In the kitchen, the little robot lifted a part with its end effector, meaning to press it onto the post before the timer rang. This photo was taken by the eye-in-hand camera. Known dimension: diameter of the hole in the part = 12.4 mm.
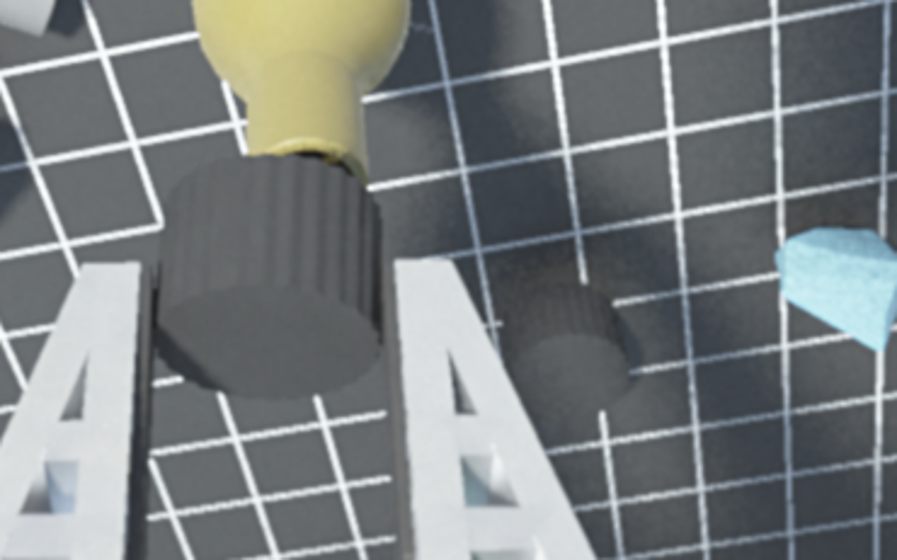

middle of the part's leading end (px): (272, 219)
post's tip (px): (307, 191)
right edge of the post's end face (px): (369, 190)
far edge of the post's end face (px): (307, 240)
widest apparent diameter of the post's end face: 123 px
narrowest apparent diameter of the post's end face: 100 px
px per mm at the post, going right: 11.5
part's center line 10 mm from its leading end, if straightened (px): (272, 297)
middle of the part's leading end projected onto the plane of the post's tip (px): (272, 147)
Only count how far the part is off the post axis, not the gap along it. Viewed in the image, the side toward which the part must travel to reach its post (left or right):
Right
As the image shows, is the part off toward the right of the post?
No
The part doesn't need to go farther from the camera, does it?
Yes, it does.
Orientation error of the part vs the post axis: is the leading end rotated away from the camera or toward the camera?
toward
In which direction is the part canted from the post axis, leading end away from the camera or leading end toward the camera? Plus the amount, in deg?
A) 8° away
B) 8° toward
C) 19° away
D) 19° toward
D
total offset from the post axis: 5 mm
